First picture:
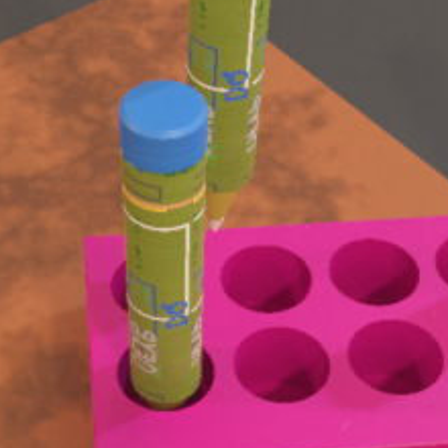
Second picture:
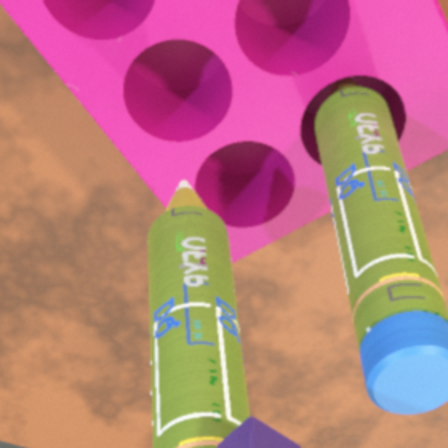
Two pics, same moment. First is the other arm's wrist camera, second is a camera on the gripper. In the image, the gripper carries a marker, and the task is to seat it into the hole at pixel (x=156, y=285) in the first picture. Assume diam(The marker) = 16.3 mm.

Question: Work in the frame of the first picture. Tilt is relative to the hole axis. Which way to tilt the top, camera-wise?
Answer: Away from the camera.

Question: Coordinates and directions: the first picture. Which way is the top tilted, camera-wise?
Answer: Toward the camera.

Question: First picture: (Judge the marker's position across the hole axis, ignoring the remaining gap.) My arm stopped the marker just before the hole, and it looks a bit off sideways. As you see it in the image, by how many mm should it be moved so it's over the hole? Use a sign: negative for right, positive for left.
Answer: +14.2 mm

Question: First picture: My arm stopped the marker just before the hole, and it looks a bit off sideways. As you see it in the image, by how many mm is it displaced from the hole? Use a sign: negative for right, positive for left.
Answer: -14.2 mm

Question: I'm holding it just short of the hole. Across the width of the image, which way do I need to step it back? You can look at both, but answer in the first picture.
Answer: To the left.

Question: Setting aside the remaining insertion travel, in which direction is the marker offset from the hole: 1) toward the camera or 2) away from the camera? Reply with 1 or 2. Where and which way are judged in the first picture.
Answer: 2

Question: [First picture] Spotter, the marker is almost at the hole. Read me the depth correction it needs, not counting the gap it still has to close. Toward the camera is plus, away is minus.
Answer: +8.6 mm
